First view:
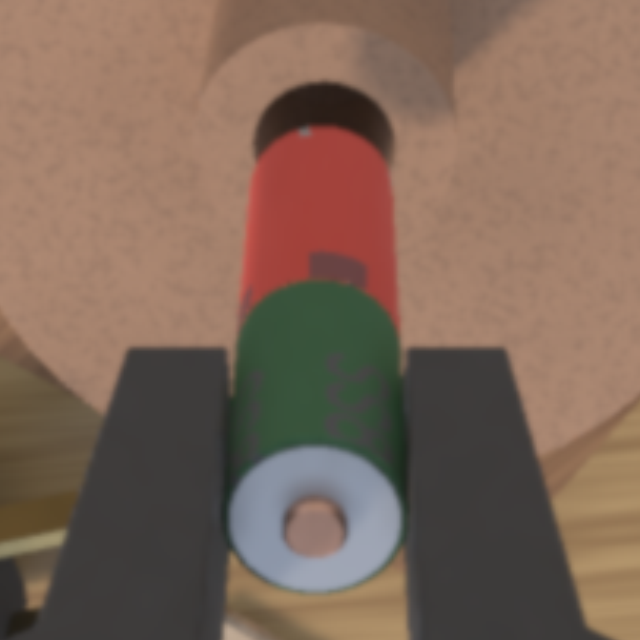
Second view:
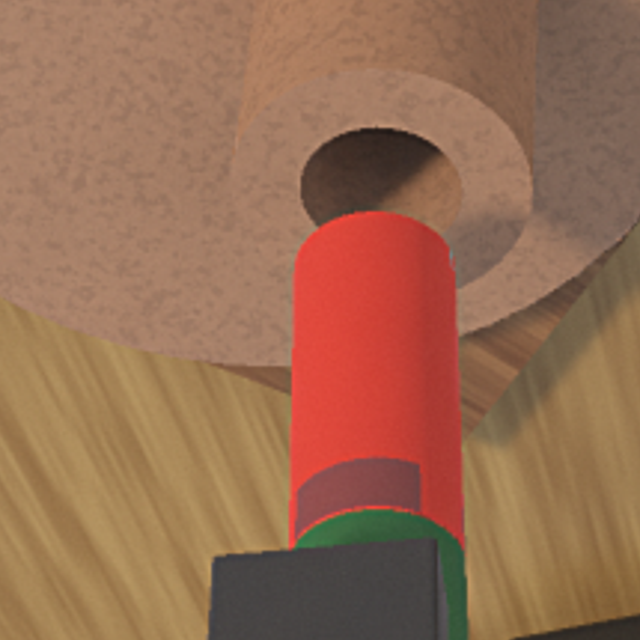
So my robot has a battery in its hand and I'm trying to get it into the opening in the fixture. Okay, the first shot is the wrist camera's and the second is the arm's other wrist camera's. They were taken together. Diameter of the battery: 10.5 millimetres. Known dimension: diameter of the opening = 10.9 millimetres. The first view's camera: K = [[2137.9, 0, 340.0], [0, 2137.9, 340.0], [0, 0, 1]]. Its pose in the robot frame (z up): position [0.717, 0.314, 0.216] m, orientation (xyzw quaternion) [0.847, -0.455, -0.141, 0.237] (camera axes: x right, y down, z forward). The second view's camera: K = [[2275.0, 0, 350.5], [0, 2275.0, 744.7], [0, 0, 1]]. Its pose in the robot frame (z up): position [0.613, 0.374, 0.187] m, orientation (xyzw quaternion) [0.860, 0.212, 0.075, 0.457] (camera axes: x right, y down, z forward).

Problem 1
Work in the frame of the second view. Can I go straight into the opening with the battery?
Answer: Not yet. Swing the battery's back end 4 deg left, pivoting on its leading end. Then guide it straight in.
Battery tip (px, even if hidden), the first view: [321, 191]
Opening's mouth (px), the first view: [324, 146]
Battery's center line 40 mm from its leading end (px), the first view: [315, 482]
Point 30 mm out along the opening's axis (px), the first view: [310, 357]
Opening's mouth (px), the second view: [381, 192]
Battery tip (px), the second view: [374, 268]
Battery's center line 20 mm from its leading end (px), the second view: [376, 504]
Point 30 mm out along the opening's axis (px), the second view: [351, 535]
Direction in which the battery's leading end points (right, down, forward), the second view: [0.00, -0.83, 0.56]
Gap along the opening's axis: 7.3 mm
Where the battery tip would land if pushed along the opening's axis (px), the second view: [381, 192]
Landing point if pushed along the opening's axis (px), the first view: [324, 146]

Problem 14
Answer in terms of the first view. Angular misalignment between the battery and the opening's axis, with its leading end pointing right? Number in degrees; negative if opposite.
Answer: -1
